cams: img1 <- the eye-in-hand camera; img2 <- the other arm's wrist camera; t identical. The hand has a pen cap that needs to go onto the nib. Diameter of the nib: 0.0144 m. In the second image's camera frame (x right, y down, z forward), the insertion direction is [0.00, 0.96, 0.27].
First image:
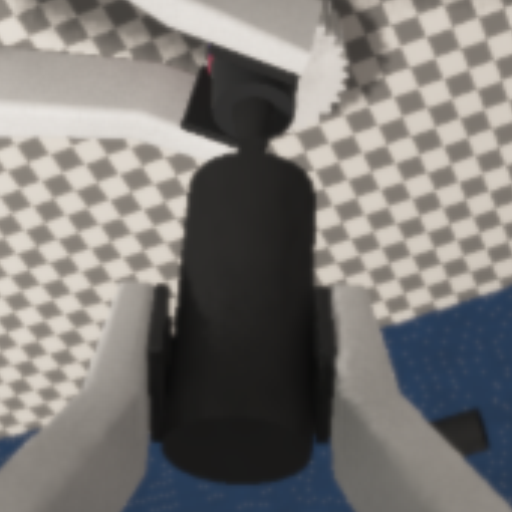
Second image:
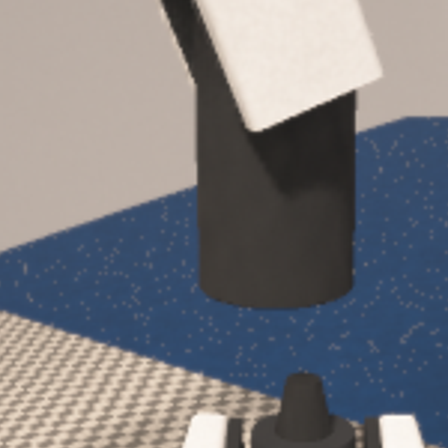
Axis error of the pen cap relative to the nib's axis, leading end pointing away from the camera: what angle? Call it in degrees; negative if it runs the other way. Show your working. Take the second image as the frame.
If it were straight, the pen cap would be seen about 74° from end-on
It's seen about 72° from end-on
Its tail end leans 74 - 72 = 2° towards the camera, so its leading end points away from the camera
So: 2
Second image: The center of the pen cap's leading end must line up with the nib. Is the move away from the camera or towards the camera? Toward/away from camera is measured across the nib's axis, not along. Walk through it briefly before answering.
The second image: leading end at (276, 285), nib at (303, 378)
The first image: leading end at (251, 192), nib at (253, 145)
Let g be the gap along the axis, d the offset away from the second image's camera, and s the offset to the right in the second image
s ≈ -3.2 mm
In the second image it looks 10.9 mm out along the axis: 0.93 g + 0.36 d = 10.9
In the first image it looks 0.0 mm across the axis (right is positive): 0.97 d - 0.26 s = 0.0
Solving: g = 12.1 mm, d = -0.9 mm
So: Away
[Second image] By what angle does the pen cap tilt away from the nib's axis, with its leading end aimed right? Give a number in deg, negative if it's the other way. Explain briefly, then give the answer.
Leading end at (276, 285)
10 mm back along its center line: (276, 202)
If it were straight, that would be at (276, 201)
The difference has a component of 0.1 px left
At about 8.71 px/mm, that's 0.1 / 8.71 = 0.0 mm
Its tail end leans asin(0.0 / 10) = 0° that way
So: 0
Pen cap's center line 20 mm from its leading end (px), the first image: (245, 308)
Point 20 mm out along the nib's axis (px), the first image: (250, 251)
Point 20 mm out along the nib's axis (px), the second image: (304, 217)
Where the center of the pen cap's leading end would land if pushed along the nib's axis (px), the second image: (277, 381)
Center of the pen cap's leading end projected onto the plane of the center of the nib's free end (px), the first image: (253, 130)
